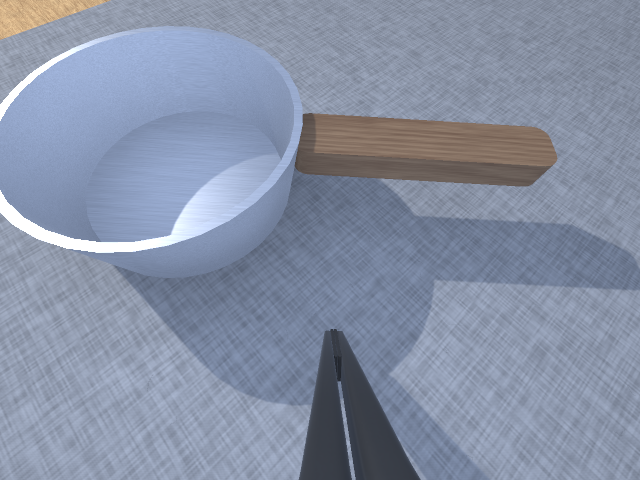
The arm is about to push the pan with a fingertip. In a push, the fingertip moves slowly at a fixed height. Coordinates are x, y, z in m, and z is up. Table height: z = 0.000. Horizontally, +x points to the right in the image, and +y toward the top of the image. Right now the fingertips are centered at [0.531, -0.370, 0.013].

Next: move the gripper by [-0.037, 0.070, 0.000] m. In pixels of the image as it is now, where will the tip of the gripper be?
[254, 189]

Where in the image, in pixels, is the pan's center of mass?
[196, 163]

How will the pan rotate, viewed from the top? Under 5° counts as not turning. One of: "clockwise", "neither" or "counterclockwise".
counterclockwise

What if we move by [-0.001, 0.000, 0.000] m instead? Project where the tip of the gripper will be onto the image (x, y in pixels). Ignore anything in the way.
[329, 340]

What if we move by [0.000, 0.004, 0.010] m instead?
[335, 323]

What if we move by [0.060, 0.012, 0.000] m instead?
[476, 311]
